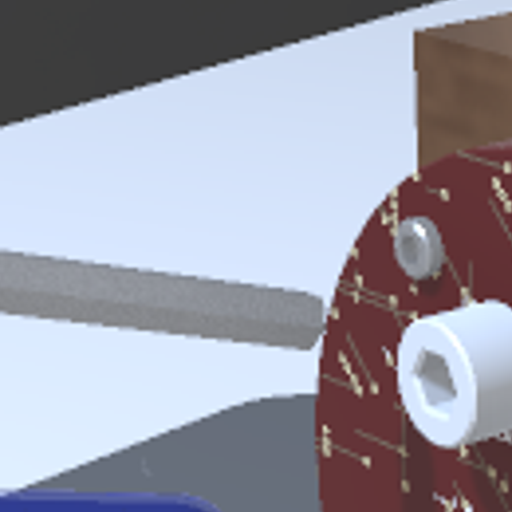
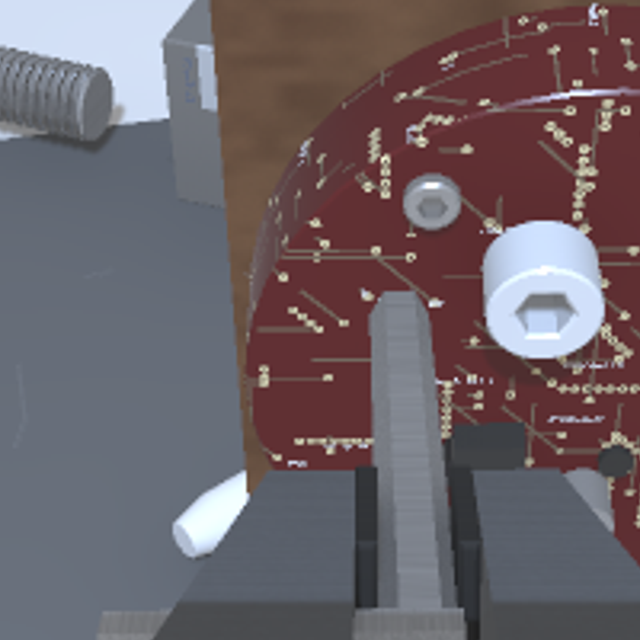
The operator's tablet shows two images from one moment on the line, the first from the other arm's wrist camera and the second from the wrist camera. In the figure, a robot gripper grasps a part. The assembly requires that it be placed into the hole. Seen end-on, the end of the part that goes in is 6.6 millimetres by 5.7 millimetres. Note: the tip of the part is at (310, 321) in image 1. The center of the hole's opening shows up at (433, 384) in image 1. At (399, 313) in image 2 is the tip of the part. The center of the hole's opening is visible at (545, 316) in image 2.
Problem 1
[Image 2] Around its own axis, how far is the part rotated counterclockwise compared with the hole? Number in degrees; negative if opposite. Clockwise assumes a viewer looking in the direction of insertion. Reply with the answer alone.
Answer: 0
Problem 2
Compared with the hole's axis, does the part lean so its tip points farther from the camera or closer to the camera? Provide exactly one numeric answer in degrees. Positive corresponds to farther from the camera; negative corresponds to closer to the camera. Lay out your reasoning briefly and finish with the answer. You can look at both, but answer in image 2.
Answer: If it were straight, the part would be seen about 40° from end-on
It's seen about 22° from end-on
Its rear end leans 40 - 22 = 18° closer to the camera, so its tip points farther from the camera
=> 18
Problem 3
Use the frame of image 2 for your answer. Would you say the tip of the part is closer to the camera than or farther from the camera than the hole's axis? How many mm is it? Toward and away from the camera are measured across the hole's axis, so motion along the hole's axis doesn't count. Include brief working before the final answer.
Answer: Image 2: tip at (399, 313), hole at (545, 316)
Image 1: tip at (310, 321), hole at (433, 384)
Let g be the gap along the axis, d the offset away from image 2's camera, and s the offset to the right in image 2
s ≈ -16.5 mm
In image 2 it looks -2.3 mm out along the axis: 0.65 g + 0.76 d + 0.05 s = -2.3
In image 1 it looks -9.9 mm across the axis (down is positive): 0.95 d + 0.31 s = -9.9
Solving: g = 3.6 mm, d = -5.0 mm
=> closer, 5.0 mm
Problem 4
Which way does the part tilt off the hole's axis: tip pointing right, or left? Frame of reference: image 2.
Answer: left
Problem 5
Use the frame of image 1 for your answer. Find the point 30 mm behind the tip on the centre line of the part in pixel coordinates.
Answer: (71, 290)
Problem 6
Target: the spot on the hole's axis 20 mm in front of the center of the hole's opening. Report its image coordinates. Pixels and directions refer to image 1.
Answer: (271, 429)
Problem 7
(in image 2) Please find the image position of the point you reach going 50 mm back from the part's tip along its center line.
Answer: (412, 526)
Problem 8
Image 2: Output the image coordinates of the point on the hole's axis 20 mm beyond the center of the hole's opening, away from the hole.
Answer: (558, 438)
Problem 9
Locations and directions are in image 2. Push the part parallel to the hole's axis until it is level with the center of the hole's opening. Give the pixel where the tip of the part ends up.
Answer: (398, 292)
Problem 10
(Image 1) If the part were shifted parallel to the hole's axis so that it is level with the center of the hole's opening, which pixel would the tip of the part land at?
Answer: (338, 314)
